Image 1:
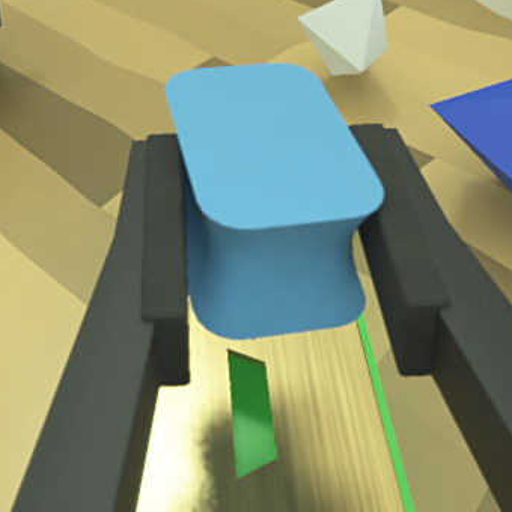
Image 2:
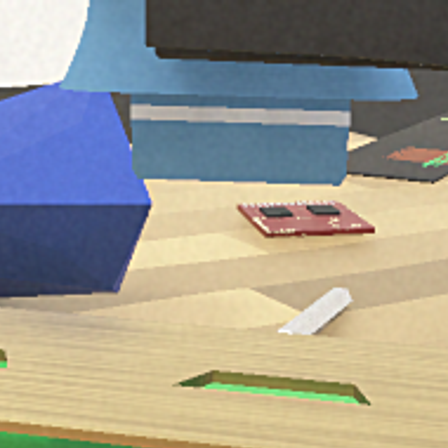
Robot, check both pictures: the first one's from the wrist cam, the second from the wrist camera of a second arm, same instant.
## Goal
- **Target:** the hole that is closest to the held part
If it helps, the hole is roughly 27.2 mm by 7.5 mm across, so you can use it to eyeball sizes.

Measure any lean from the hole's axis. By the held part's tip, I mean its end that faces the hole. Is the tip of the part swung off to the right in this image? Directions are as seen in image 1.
No.

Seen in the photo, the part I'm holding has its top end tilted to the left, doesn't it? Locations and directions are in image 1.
No

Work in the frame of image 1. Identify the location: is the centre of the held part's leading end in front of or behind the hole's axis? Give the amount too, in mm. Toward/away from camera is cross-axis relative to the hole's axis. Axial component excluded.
5.5 mm behind

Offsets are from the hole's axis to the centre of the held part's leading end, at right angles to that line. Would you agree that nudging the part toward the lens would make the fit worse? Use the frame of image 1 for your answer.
No

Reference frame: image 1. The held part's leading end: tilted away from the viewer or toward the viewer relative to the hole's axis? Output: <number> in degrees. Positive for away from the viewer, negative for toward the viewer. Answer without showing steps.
-0.5

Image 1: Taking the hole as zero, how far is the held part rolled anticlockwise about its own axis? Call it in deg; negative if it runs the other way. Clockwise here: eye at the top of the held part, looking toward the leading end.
9.4

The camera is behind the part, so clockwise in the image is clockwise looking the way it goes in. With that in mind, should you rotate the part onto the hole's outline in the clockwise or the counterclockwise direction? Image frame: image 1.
Rotate it in the clockwise direction.
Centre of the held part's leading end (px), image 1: (252, 281)
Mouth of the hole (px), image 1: (251, 407)
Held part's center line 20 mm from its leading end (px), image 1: (259, 194)
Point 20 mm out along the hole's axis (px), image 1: (252, 332)
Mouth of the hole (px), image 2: (276, 385)
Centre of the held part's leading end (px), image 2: (240, 178)
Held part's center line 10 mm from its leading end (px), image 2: (242, 93)
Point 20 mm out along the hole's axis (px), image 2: (280, 235)
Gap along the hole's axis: 26.5 mm
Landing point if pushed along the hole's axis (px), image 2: (237, 380)
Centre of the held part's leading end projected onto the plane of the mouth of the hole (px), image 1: (251, 381)

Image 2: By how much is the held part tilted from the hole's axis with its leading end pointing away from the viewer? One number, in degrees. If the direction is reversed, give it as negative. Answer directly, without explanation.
-3.0

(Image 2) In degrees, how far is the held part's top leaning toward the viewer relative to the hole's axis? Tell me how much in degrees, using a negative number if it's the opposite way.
-3.0

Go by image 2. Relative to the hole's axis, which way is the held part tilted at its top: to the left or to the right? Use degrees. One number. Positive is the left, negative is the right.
-0.5
